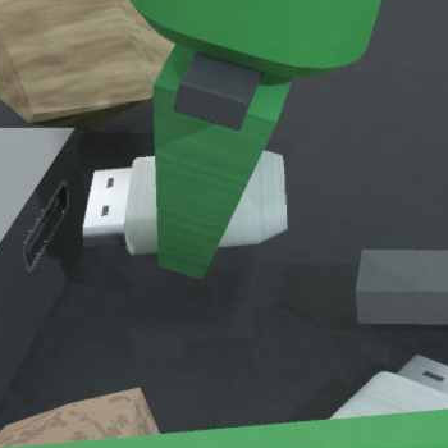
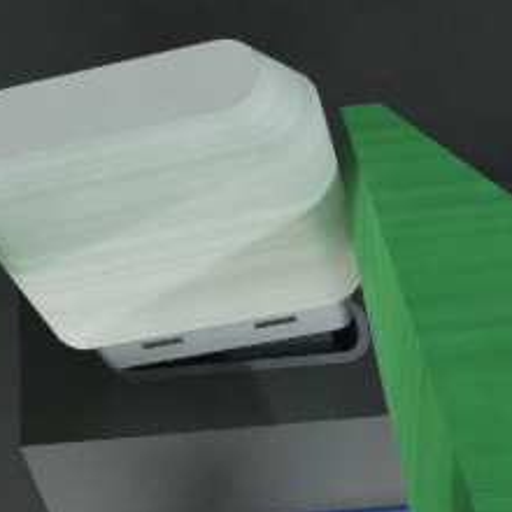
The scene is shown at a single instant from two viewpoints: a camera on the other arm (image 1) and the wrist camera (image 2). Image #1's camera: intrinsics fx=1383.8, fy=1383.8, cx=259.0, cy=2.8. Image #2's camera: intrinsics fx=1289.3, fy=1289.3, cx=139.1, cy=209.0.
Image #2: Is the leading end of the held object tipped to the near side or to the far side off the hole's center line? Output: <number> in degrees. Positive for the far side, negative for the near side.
+1
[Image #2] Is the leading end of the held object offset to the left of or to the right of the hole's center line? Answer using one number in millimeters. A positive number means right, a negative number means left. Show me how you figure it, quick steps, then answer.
Leading end at [225, 327], hole at [237, 339]
Gap along the axis ≈ 9.4 mm
Pushed straight in, it lands at [228, 367]
Its miss has a component of 10.8 px left
Scale that way ≈ 9.31 px/mm
Offset = 10.8 / 9.31 = 1.2 mm
Answer: -1.2
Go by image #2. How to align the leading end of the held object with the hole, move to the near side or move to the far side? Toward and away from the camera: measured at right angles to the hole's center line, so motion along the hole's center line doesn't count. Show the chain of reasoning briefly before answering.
Image #2: leading end at [225, 327], hole at [237, 339]
Image #1: leading end at [89, 208], hole at [47, 224]
Let g be the gap along the axis, d the offset away from image #2's camera, and s the offset to the right in image #2
s ≈ -1.2 mm
In image #2 it looks 1.2 mm out along the axis: 0.44 g + 0.9 d + 0.01 s = 1.2
In image #1 it looks 8.6 mm out along the axis: 0.94 g + 0.17 d - 0.3 s = 8.6
Solving: g = 9.3 mm, d = -3.2 mm
Answer: far side
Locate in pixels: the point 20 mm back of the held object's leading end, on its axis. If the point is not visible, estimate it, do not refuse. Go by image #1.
[185, 200]
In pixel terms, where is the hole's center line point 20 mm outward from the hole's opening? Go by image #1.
[139, 226]
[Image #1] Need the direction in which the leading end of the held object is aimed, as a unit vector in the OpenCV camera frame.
[-1.00, 0.09, 0.03]
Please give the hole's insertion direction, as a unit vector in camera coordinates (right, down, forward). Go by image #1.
[-0.98, 0.02, 0.20]
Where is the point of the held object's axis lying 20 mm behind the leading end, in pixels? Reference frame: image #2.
[175, 232]
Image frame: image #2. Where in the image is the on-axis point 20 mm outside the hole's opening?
[232, 246]
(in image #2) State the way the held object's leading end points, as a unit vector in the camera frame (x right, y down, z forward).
[0.27, 0.50, 0.82]
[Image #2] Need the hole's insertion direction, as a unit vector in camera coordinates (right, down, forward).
[0.09, 0.53, 0.85]
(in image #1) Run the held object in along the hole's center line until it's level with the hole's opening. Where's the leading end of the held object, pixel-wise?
[46, 208]
